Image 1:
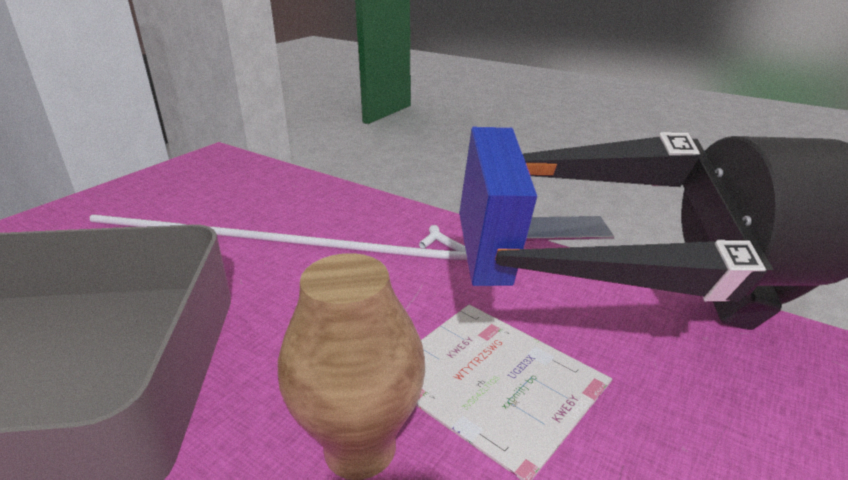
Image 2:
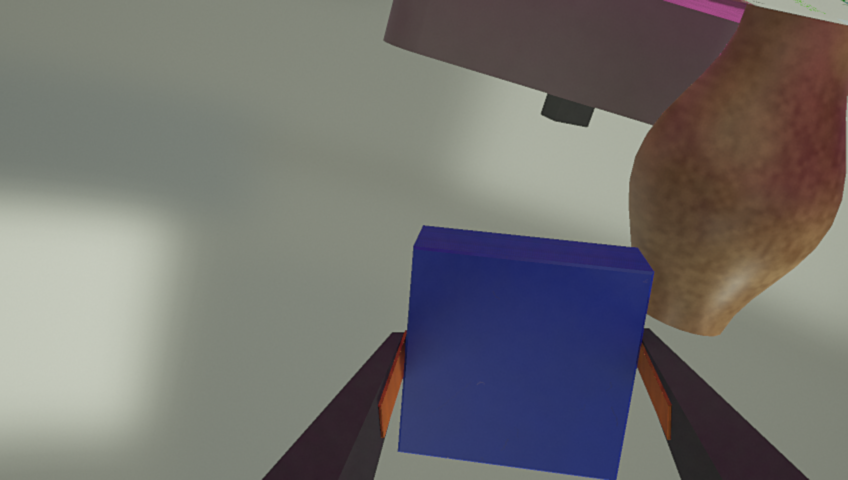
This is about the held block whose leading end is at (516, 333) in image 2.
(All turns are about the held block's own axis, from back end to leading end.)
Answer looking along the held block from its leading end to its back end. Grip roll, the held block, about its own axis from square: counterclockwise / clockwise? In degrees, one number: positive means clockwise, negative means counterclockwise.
-8
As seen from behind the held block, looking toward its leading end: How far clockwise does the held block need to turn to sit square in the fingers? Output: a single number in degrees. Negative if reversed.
-8
